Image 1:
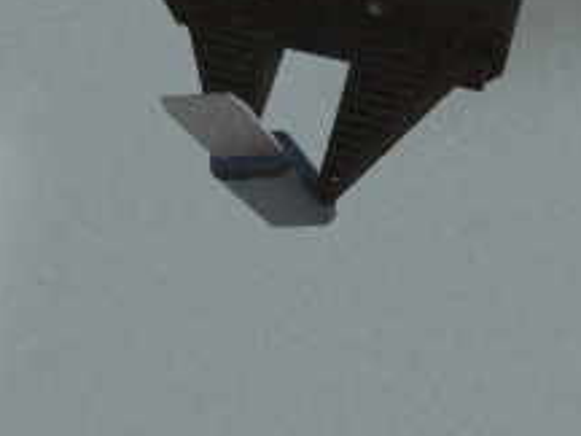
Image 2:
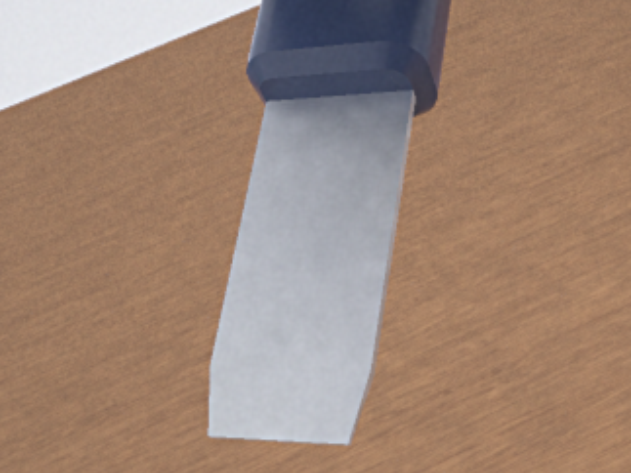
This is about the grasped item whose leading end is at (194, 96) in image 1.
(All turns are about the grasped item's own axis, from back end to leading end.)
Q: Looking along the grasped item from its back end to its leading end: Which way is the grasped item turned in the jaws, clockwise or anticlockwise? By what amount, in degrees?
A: Clockwise, 15.5 degrees
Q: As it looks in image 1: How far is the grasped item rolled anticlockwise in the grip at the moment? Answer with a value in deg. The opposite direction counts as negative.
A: 15.5
